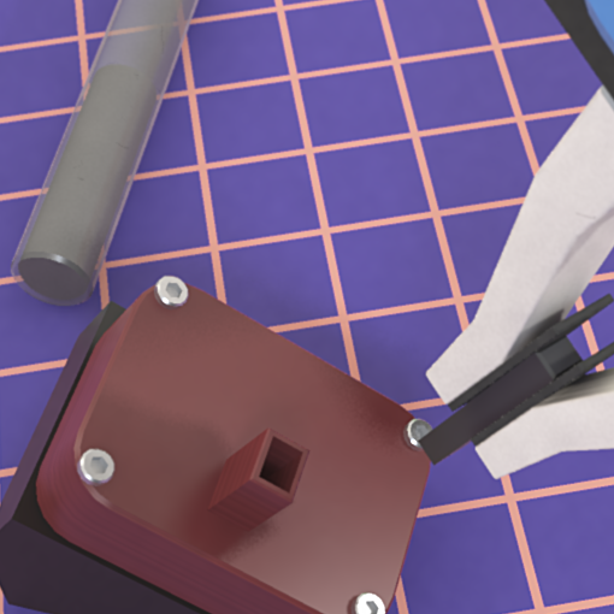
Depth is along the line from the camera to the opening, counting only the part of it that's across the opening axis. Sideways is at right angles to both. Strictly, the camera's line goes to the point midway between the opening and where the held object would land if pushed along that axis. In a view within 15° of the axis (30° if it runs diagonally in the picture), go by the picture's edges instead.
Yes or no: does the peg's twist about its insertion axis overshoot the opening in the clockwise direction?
Yes

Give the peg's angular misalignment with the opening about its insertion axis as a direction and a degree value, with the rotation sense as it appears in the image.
clockwise 35 deg

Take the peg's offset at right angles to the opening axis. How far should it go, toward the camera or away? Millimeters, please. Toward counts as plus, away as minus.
+24.3 mm

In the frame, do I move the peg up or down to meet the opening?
up

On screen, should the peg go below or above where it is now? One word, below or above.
above

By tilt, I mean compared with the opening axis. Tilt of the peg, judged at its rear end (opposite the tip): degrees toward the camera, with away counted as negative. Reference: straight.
3°

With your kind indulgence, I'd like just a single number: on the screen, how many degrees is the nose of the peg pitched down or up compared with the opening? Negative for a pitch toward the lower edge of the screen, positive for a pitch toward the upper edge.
-3°

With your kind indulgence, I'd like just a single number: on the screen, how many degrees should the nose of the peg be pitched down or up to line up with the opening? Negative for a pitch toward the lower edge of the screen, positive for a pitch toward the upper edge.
+3°
